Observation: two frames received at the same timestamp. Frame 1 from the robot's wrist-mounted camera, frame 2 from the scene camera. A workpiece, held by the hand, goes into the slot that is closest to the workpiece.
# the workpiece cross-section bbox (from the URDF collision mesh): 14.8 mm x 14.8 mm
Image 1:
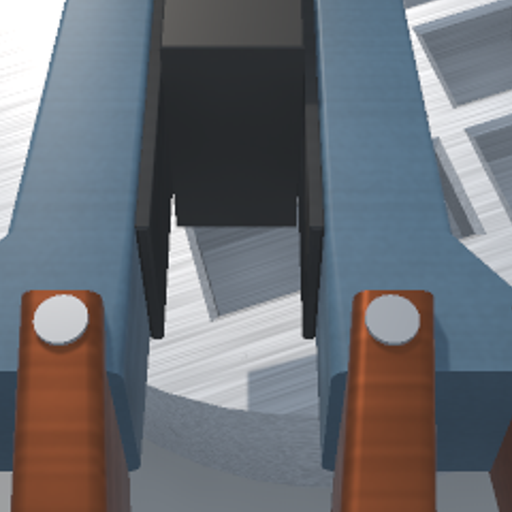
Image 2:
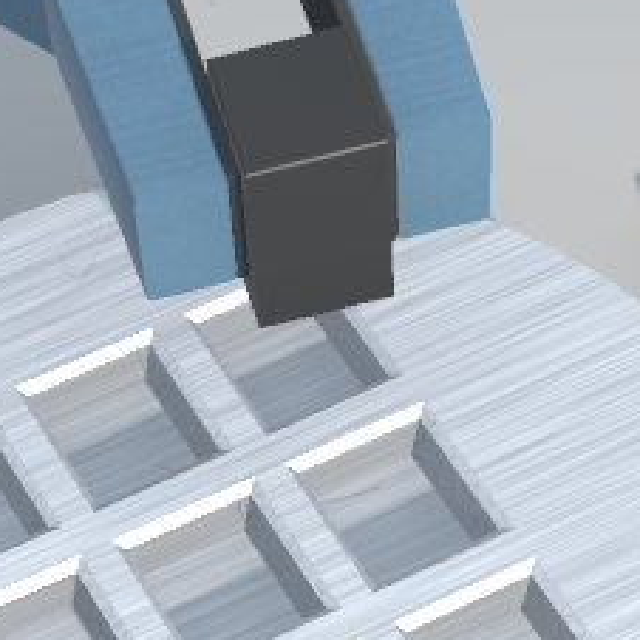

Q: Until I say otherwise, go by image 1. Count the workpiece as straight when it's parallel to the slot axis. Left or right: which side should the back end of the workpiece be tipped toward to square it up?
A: Left
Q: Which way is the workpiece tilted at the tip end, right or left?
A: Left
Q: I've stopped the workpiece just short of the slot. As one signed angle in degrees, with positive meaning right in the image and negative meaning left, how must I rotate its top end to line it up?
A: -9°
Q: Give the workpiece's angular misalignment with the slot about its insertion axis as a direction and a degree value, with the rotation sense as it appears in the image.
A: clockwise 15 deg
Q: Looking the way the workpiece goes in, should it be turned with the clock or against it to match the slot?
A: Against it
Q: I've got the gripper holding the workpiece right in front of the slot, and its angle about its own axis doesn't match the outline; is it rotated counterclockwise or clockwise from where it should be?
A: It's rotated 15° clockwise from where it should be.
